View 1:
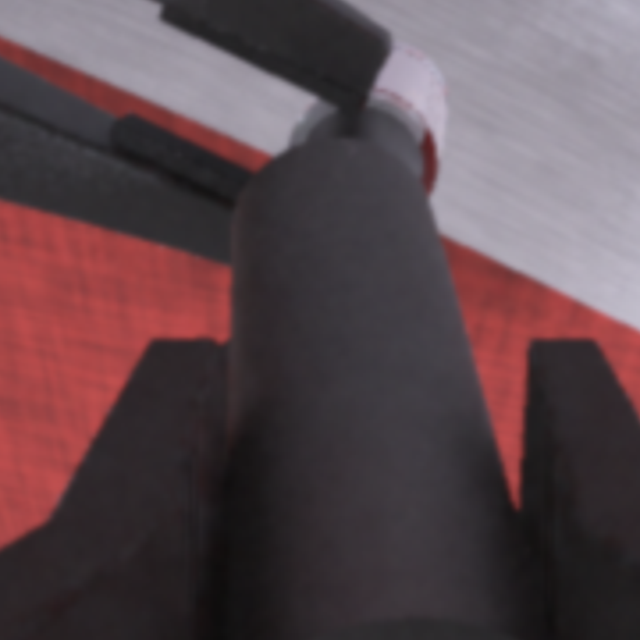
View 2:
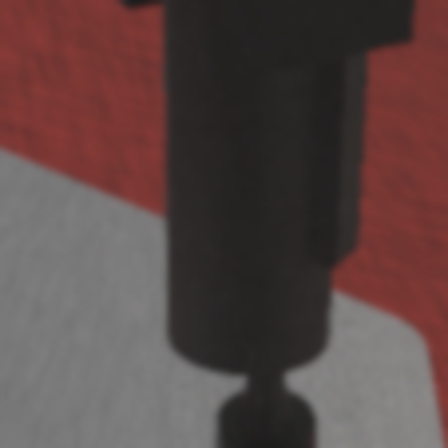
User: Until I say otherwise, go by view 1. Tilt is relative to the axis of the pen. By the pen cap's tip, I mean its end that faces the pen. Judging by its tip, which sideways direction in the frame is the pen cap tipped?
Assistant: Left

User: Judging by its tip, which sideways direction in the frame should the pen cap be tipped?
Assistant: Right

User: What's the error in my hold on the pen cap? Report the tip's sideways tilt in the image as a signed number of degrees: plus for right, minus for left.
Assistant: -11°

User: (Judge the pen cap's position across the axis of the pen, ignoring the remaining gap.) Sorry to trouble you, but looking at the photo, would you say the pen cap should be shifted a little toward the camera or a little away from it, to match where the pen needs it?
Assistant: away

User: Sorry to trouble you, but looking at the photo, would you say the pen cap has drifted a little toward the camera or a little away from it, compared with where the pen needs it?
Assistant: toward

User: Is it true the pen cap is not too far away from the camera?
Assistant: Yes

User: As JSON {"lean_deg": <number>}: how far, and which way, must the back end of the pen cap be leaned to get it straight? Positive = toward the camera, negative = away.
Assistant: {"lean_deg": 4}

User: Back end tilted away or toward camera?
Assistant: away
